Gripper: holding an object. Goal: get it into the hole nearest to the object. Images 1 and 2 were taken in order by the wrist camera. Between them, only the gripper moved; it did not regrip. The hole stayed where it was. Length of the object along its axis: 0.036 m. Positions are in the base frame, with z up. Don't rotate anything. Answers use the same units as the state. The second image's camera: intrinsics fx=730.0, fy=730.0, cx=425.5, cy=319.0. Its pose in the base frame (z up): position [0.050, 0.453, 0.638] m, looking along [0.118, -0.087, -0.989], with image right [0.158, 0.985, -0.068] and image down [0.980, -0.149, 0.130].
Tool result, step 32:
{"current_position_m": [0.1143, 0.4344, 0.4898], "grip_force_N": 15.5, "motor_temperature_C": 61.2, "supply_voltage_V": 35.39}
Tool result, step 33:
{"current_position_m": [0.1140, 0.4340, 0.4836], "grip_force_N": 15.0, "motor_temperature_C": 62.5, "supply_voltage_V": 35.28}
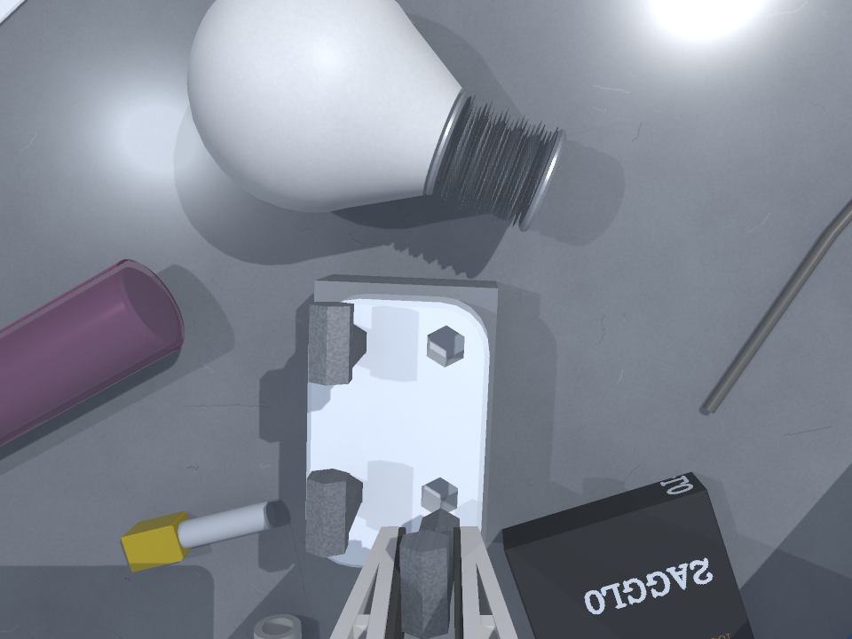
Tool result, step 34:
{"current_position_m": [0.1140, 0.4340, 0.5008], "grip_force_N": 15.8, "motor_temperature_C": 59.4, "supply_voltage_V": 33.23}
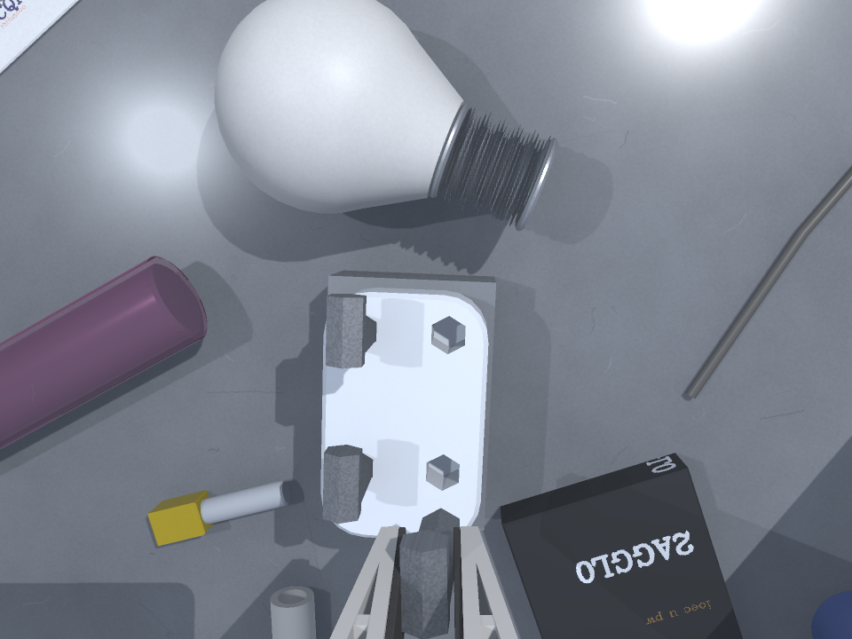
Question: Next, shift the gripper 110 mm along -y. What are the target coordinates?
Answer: [0.1140, 0.3240, 0.5008]

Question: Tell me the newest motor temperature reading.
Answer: 59.4 C
